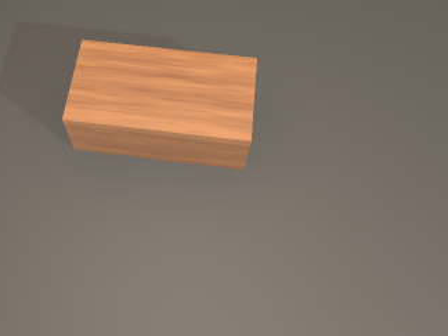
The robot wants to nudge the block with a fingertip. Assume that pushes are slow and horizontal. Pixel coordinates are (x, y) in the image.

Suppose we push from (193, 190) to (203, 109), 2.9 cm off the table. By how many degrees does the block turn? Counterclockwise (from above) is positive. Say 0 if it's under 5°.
20
